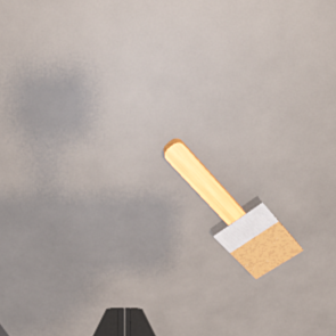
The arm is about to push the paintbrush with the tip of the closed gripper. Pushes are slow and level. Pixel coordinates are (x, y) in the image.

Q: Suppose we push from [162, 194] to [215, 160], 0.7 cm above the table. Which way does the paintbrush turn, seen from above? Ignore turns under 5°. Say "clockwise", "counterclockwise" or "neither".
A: clockwise
